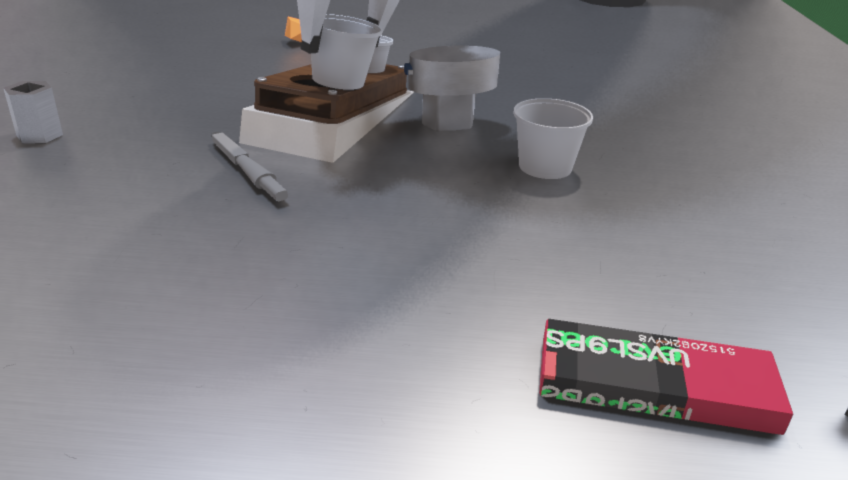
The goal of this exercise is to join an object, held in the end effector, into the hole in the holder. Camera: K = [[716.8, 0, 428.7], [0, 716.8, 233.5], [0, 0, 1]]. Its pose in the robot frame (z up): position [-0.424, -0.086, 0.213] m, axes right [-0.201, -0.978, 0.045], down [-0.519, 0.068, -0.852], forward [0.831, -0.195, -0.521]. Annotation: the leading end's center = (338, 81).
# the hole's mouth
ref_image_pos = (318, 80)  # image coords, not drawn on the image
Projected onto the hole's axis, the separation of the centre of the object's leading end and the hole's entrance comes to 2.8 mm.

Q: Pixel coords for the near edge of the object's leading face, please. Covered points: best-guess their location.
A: (338, 88)

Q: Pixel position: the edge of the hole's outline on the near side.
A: (317, 86)

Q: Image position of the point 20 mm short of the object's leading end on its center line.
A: (342, 47)

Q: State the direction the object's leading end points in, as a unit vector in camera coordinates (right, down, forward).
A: [-0.17, 0.87, 0.46]

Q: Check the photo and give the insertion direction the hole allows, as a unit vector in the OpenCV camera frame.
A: [-0.10, 0.92, 0.39]

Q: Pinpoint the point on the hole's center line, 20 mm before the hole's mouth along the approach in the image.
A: (319, 47)

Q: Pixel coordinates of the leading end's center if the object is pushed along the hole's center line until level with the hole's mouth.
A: (337, 85)

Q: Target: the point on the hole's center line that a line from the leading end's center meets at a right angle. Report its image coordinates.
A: (318, 76)

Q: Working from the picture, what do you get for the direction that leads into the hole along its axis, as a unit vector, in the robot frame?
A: [-0.13, 0.08, -0.99]

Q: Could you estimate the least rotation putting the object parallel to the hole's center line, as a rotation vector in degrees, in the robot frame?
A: [-3, 5, 1]

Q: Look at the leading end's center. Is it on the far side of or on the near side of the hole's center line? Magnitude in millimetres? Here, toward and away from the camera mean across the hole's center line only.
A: Unclear from this view: somewhere between 19.0 mm to the near side and 6.0 mm to the near side. A closer look or another angle would help.

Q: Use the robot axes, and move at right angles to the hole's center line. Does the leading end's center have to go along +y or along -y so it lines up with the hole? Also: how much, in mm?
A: 10.7 mm +y

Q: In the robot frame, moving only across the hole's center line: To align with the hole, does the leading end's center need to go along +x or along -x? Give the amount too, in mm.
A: Hard to tell from this view: probably between 7.0 mm +x and 19.0 mm +x. I'd look again from closer, or from another side.

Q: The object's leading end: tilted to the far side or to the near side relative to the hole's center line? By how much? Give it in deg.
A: 5.0 deg to the far side

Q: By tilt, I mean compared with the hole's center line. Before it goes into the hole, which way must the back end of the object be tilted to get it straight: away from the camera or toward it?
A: The back end must be tilted 5.0° away from the camera.

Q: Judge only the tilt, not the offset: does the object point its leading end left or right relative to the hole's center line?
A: Left

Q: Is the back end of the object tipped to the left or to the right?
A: right

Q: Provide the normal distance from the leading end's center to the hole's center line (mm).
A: 15.8
